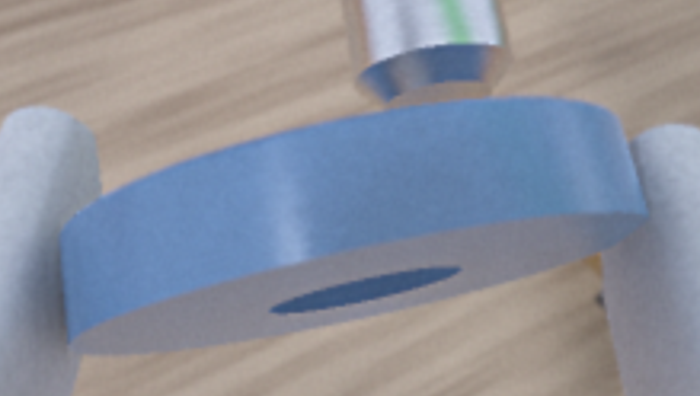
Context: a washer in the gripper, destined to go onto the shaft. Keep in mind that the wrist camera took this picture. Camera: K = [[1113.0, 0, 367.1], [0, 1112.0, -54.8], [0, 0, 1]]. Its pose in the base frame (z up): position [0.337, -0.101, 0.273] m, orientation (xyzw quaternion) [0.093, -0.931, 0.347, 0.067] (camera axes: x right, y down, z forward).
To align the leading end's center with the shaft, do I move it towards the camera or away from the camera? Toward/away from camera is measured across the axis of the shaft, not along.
away

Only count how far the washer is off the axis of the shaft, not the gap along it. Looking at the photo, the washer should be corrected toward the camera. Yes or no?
No

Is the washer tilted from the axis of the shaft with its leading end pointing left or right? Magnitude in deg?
left, 3°

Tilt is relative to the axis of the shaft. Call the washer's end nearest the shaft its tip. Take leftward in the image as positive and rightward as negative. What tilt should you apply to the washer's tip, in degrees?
-3°

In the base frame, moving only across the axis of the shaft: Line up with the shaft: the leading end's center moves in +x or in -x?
-x

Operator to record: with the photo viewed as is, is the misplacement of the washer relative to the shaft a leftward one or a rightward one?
Leftward

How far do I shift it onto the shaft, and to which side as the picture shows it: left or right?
7.3 mm to the right

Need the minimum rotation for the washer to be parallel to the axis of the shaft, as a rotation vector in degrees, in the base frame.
[2, 0, -4]

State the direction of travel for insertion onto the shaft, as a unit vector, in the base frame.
[0.32, -0.93, 0.21]

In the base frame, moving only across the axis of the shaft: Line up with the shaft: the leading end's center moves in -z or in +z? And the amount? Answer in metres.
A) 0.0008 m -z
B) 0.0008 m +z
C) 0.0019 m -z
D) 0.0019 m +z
C

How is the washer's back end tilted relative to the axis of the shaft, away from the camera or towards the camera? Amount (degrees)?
away, 3°

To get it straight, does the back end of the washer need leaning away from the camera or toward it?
Toward the camera
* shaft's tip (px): (438,100)
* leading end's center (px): (345,189)
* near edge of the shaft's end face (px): (438,83)
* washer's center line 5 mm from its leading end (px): (361,266)
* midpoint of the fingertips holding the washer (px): (356,194)
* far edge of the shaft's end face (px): (439,116)
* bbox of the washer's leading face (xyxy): [59, 94, 617, 259]
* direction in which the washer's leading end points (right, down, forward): [-0.20, -0.90, 0.39]

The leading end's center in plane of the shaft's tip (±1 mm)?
no
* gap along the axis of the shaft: 0.0062 m
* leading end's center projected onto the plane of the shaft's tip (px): (332,99)
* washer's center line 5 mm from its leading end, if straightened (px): (356,266)
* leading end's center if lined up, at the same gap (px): (454,186)
